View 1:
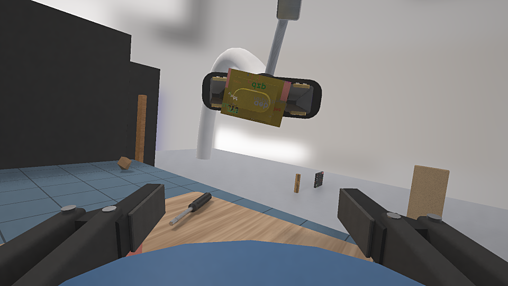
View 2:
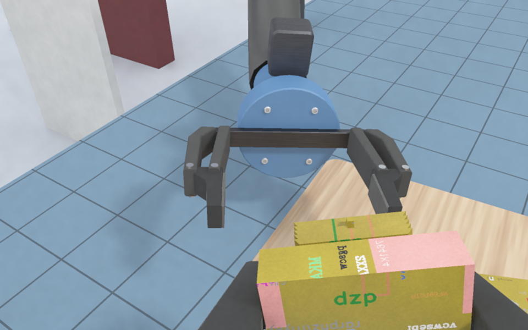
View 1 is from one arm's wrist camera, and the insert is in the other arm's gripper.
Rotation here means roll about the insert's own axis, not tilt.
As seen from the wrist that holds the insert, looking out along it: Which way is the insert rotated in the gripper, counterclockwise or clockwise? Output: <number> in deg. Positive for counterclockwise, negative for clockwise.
8
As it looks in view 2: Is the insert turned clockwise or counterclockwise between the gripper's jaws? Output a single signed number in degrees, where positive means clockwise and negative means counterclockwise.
-8
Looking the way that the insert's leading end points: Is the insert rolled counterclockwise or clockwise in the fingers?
Counterclockwise
